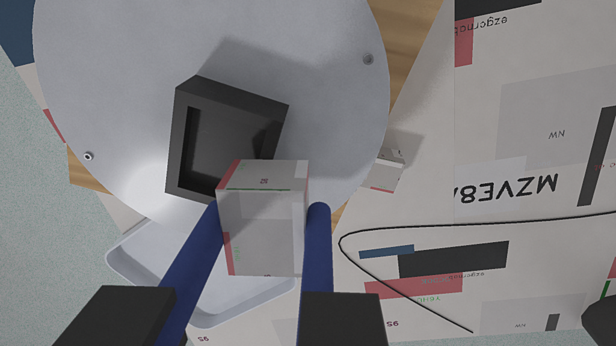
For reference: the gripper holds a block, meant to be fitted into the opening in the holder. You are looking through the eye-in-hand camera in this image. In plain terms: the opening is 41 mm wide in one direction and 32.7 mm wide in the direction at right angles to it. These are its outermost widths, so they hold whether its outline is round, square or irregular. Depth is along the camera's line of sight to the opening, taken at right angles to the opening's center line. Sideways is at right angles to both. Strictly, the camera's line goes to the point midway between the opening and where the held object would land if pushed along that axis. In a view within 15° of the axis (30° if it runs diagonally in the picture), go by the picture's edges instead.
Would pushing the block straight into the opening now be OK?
Not yet. Tilt the block's tail end 4° farther from the camera, pivoting on its leading end. Twist it 18° clockwise, as seen from its tail end. Shift the block 28.9 mm left and 7.3 mm closer to the camera. Then guide it straight in.
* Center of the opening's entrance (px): (219, 160)
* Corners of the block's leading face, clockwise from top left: (236, 160), (307, 160), (307, 234), (244, 233)
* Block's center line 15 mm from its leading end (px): (268, 217)
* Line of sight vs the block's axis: 32°
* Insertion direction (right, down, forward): [0.05, -0.50, 0.86]
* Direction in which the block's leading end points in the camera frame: [0.05, -0.44, 0.90]
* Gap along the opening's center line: 1.7 mm
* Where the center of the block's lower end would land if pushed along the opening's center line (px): (274, 197)
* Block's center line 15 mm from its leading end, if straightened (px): (268, 220)
